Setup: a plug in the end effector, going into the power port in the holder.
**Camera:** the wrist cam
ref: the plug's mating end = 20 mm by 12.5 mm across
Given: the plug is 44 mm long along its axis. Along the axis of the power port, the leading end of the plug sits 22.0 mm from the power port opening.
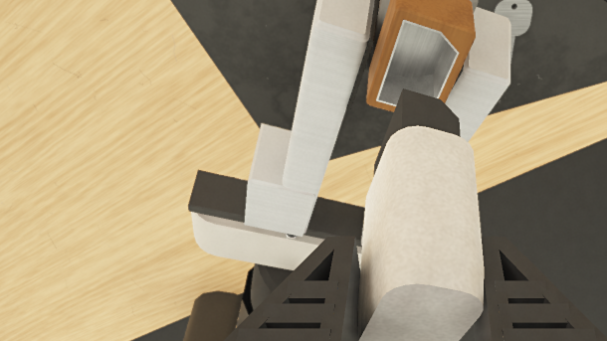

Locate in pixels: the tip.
(417, 136)
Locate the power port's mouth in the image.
(418, 71)
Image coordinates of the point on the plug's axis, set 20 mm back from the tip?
(417, 209)
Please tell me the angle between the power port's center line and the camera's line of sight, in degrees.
34
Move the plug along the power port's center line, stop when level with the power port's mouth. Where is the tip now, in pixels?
(417, 71)
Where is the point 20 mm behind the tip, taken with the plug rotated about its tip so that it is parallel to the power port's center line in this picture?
(417, 209)
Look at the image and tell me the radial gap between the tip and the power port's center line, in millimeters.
0
